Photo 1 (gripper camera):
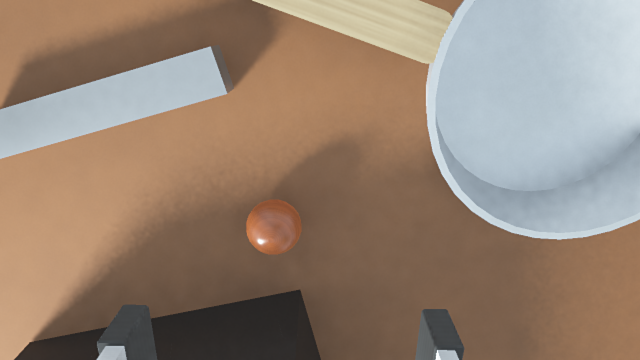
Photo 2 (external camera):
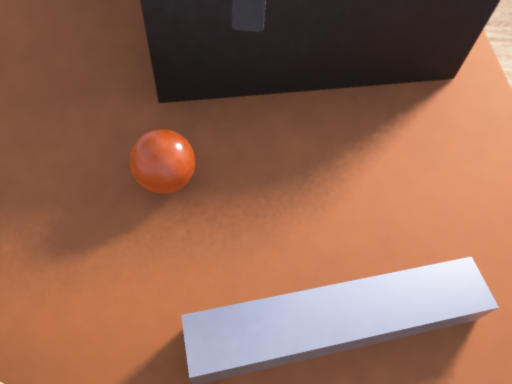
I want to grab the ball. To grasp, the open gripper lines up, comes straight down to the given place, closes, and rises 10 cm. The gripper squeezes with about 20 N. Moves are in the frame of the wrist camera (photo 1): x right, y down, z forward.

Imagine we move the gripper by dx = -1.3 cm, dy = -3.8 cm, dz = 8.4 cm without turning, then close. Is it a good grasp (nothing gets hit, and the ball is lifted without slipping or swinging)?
Yes.

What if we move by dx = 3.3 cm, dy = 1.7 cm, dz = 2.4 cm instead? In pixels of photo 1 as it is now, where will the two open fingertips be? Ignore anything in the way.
(258, 353) and (483, 356)

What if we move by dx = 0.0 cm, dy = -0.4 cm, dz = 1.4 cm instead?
(168, 310) and (408, 313)
